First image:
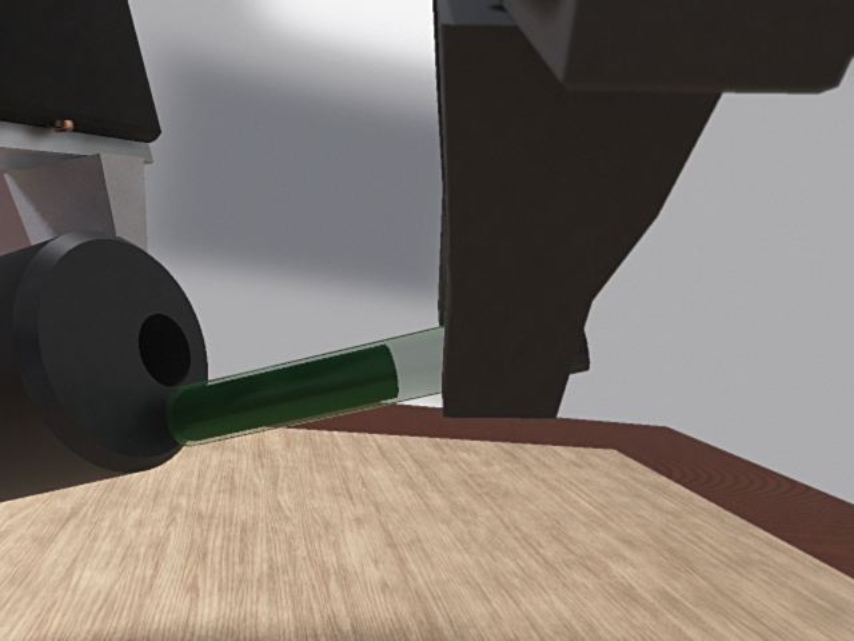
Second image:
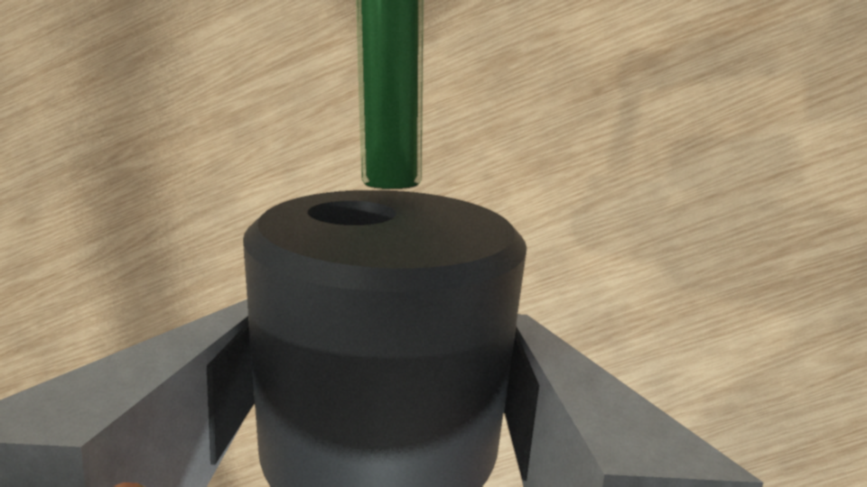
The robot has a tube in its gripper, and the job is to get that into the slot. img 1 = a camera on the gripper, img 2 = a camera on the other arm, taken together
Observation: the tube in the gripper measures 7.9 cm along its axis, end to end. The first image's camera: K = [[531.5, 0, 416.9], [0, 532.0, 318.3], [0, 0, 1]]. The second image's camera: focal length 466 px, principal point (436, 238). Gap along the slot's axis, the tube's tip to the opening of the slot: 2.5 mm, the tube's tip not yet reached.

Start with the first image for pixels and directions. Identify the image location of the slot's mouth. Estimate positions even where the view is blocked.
(166, 350)

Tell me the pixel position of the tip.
(183, 417)

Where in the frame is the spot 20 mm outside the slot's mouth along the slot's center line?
(251, 327)

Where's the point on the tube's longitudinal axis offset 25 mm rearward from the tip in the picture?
(299, 391)

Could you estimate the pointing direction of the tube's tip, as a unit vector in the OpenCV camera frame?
[-0.96, 0.23, 0.14]

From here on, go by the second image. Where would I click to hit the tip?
(391, 184)

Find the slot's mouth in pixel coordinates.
(352, 212)

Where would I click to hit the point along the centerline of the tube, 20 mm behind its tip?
(390, 80)

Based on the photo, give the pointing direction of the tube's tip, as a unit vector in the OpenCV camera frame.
[-0.02, 0.95, 0.31]

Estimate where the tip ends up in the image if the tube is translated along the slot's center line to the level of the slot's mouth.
(391, 195)

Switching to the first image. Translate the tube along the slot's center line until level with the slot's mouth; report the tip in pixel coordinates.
(173, 419)

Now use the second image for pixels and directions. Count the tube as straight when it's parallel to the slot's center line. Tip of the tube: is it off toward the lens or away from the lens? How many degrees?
Toward the lens, 2°

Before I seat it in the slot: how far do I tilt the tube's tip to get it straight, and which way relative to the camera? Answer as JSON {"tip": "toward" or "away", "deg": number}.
{"tip": "away", "deg": 2}

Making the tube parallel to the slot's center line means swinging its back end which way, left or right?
Right

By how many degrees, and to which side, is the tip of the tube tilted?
3° to the right

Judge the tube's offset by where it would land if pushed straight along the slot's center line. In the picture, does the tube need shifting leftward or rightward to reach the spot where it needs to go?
It needs shifting leftward.

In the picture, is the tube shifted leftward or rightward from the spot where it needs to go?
It's shifted rightward.

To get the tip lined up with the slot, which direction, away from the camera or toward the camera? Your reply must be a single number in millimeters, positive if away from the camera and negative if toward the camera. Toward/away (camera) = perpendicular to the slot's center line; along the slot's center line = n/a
-12.7

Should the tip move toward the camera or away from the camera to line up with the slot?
Toward

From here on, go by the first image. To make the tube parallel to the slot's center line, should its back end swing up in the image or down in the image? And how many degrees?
1° up
